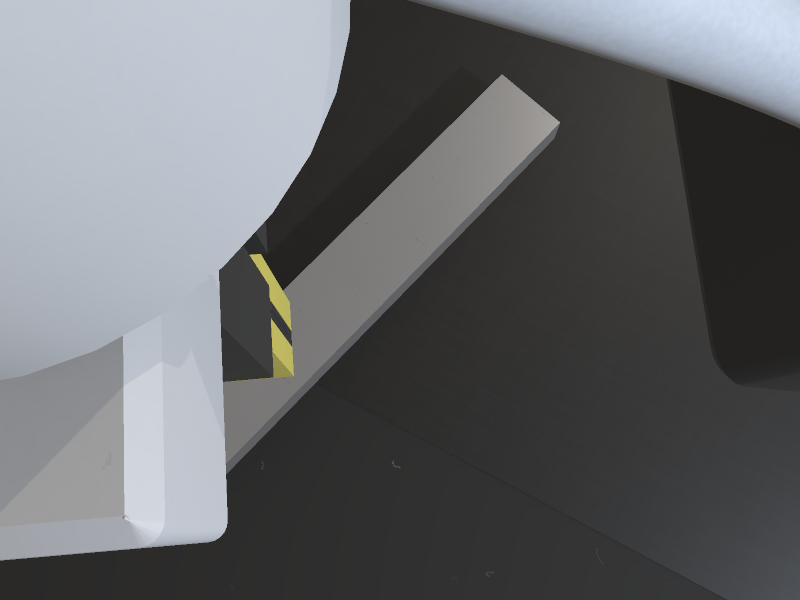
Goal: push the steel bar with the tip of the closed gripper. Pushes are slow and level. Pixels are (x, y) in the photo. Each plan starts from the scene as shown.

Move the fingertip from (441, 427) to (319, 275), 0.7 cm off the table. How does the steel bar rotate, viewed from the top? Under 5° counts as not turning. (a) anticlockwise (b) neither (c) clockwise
c

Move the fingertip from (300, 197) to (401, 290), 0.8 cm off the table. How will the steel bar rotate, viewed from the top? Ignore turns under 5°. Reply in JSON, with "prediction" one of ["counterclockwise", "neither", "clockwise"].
{"prediction": "clockwise"}

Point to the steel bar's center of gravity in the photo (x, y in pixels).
(367, 268)
